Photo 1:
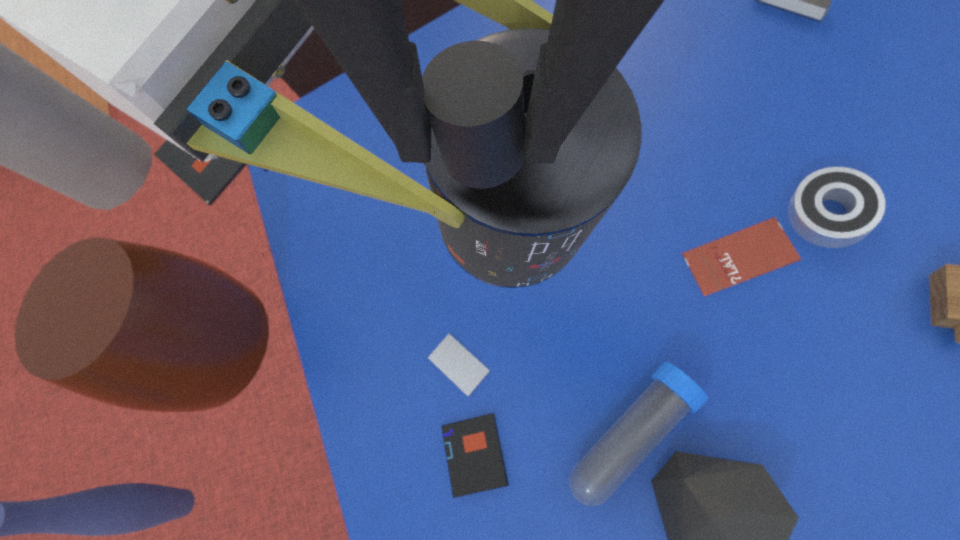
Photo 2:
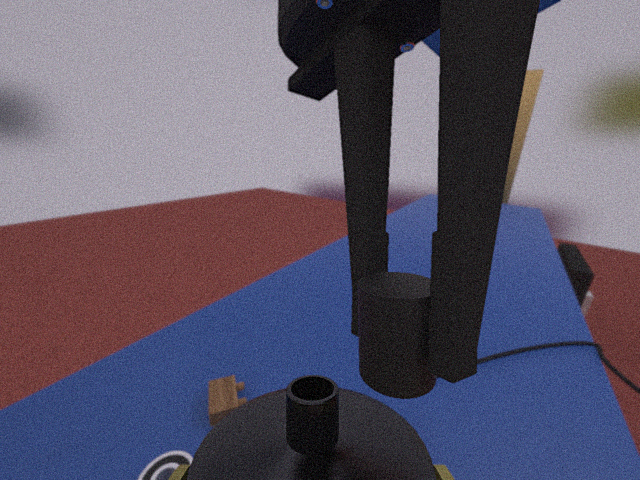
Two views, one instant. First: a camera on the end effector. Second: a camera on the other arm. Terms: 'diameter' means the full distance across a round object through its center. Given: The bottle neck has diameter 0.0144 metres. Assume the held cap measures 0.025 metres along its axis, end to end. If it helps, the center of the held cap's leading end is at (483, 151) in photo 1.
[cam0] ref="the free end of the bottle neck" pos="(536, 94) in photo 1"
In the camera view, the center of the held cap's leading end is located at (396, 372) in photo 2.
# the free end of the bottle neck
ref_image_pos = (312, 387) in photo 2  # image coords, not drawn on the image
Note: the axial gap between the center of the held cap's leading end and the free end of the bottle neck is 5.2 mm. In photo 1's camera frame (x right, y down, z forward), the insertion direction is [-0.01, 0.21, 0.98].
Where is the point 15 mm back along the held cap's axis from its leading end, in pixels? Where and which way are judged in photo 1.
(476, 112)
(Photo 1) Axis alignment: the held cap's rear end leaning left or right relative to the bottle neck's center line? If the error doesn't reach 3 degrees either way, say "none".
left
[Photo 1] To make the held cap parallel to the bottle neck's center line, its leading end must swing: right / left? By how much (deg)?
7 degrees left
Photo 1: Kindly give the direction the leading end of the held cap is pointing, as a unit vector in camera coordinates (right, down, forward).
[0.10, 0.33, 0.94]
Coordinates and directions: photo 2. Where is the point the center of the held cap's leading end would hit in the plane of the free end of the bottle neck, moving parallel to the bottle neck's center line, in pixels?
(396, 391)
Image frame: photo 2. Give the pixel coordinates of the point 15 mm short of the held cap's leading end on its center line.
(396, 319)
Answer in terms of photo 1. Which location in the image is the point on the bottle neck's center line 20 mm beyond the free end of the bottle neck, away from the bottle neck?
(547, 44)
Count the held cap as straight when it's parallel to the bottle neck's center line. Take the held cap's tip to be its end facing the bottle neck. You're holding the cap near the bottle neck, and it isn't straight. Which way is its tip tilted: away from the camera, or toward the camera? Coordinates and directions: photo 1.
toward
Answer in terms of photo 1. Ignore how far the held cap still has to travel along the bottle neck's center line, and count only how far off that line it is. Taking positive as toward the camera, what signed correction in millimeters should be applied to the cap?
-19.5 mm
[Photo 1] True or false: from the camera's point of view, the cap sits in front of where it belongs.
True
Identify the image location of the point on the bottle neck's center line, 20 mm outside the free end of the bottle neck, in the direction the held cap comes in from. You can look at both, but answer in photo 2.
(312, 314)
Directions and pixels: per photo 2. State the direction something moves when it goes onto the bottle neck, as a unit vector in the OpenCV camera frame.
[0.00, 1.00, 0.03]
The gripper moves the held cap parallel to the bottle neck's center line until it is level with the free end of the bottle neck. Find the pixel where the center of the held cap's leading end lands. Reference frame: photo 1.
(483, 160)
